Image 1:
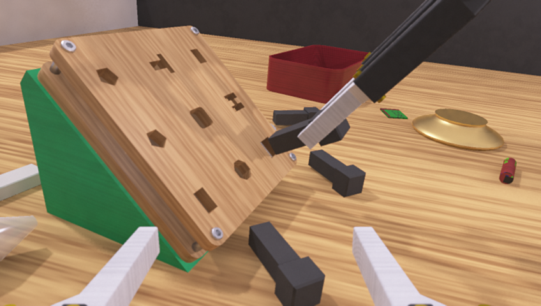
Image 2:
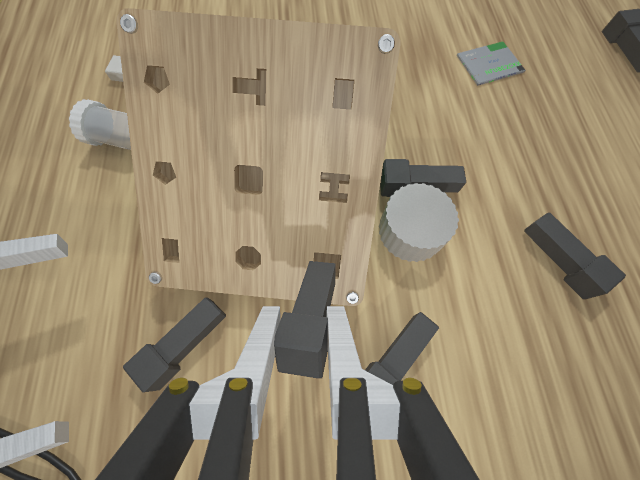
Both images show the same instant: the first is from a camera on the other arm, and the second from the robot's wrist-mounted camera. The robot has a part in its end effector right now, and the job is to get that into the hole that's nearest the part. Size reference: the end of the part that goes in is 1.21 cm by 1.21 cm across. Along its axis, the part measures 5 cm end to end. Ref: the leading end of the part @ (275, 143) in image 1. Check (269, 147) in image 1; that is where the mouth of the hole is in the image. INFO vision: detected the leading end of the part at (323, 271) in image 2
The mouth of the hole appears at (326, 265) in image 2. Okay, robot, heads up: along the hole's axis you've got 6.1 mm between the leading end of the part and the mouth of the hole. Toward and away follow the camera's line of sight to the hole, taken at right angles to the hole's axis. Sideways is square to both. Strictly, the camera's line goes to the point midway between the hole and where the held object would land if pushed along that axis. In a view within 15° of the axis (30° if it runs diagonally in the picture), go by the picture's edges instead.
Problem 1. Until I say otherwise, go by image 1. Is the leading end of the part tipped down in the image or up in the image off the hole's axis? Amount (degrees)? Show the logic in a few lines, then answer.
Leading end at (275, 143)
10 mm back along its center line: (286, 139)
If it were straight, that would be at (285, 135)
The difference has a component of 4.0 px down in the image
At about 1.55 px/mm, that's 4.0 / 1.55 = 2.6 mm
Its back end leans asin(2.6 / 10) = 15° that way, so its leading end points up in the image
Answer: Up, 15 degrees
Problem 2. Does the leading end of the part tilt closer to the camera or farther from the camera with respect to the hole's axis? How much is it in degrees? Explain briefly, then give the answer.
Leading end at (275, 143)
10 mm back along its center line: (286, 139)
If it were straight, that would be at (285, 135)
The difference has a component of 0.8 px closer to the camera
At about 0.76 px/mm, that's 0.8 / 0.76 = 1.1 mm
Its back end leans asin(1.1 / 10) = 6° that way, so its leading end points farther from the camera
Answer: Farther, 6 degrees
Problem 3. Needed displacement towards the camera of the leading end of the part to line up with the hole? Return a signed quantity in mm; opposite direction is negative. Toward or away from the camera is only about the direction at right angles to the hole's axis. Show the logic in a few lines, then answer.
Image 1: leading end at (275, 143), hole at (269, 147)
Image 2: leading end at (323, 271), hole at (326, 265)
Let g be the gap along the axis, d the offset away from image 1's camera, and s the offset downward in image 1
s ≈ 0.0 mm
In image 1 it looks 4.4 mm out along the axis: 0.85 g + 0.53 d = 4.4
In image 2 it looks -1.4 mm across the axis (right is positive): 1.0 d - 0.04 s = -1.4
Solving: g = 6.0 mm, d = -1.4 mm
Answer: -1.4
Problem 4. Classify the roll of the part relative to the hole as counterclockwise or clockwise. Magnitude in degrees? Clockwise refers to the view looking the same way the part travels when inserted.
Counterclockwise, 5 degrees
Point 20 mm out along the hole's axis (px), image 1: (290, 131)
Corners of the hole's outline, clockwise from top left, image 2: (314, 252), (341, 254), (338, 279), (312, 276)
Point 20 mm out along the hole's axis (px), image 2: (324, 285)
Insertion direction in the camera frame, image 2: [0.06, -0.35, 0.93]
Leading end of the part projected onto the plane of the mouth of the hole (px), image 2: (323, 265)
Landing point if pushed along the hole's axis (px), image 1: (268, 148)
